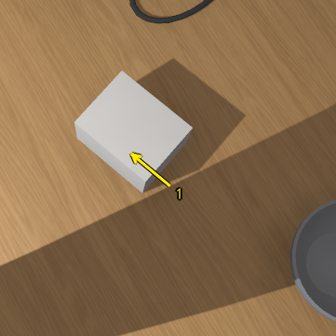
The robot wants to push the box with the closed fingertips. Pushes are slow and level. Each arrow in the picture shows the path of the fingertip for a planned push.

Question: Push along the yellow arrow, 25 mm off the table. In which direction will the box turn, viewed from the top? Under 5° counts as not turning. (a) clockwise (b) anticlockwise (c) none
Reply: a
